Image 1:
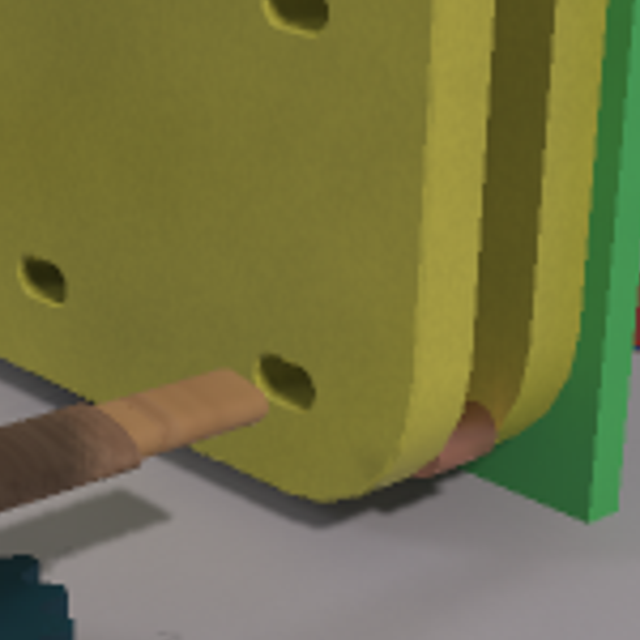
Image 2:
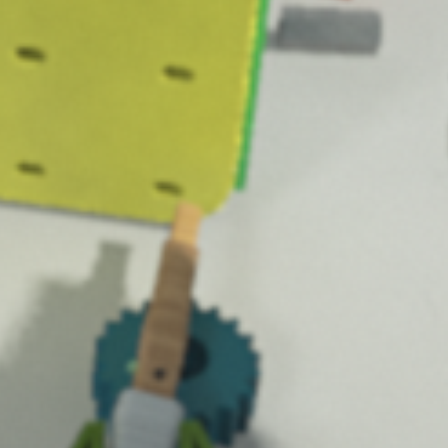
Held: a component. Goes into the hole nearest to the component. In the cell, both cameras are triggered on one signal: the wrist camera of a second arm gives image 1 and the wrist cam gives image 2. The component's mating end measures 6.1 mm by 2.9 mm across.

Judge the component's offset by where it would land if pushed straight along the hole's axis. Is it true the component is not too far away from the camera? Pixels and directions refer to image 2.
Yes

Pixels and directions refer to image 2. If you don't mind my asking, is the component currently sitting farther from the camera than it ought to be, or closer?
closer

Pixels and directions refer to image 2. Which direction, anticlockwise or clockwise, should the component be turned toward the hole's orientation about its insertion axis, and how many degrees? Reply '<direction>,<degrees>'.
anticlockwise,10

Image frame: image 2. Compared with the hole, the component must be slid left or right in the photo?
Left

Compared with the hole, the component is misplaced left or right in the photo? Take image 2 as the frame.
Right
